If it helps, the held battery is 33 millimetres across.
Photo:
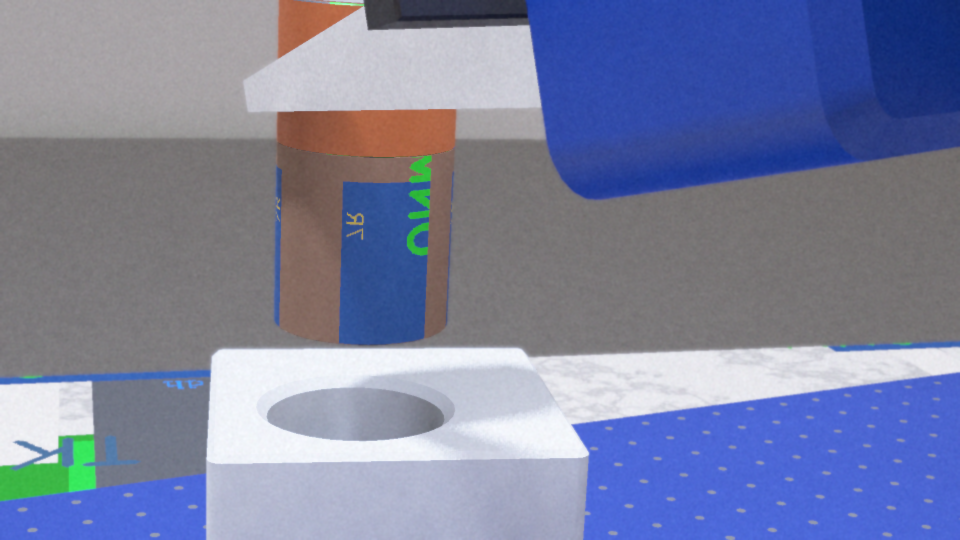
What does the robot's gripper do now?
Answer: It's lined up and straight, so slide it straight in.
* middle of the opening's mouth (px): x=356, y=406
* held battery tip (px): x=360, y=321
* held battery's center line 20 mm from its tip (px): x=363, y=219
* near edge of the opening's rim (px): x=355, y=437
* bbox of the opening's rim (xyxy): [267, 378, 444, 437]
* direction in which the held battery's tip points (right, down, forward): [-0.05, 0.97, 0.24]

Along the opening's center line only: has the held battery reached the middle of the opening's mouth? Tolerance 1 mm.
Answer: no
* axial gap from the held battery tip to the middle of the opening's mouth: 17 mm
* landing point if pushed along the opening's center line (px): x=358, y=405
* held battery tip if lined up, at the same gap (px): x=358, y=321
